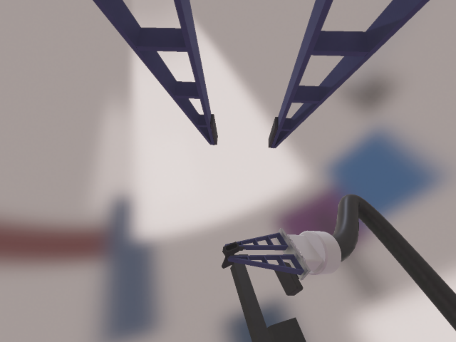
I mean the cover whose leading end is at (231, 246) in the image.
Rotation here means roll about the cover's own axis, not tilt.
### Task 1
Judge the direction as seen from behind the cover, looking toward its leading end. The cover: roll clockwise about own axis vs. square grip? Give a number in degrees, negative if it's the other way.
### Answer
+13

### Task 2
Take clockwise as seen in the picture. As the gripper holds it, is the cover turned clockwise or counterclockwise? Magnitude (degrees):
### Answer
Counterclockwise, 13°

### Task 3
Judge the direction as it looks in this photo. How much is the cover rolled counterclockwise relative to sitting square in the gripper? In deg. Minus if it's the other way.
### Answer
+13
